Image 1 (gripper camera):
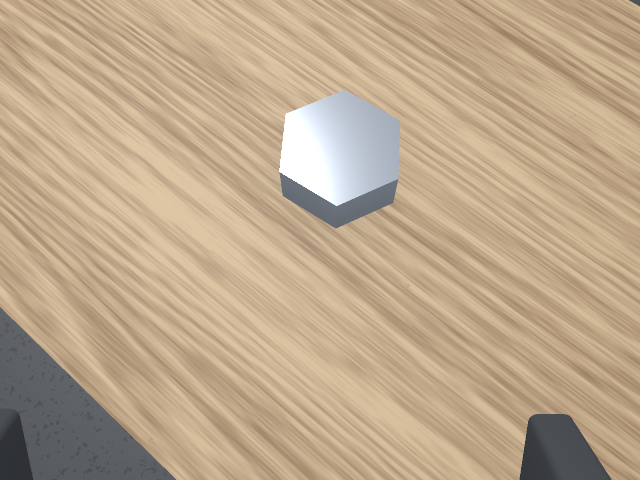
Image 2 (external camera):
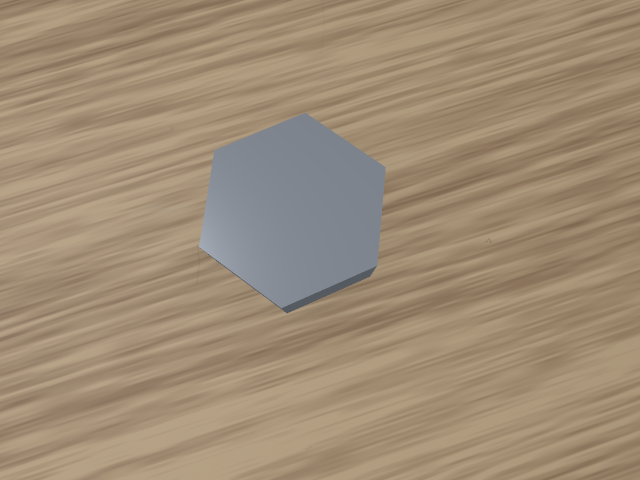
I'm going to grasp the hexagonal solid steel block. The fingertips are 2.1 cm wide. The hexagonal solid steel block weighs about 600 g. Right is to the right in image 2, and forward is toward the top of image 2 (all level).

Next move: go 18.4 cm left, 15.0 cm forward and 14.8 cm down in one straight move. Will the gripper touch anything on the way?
No.
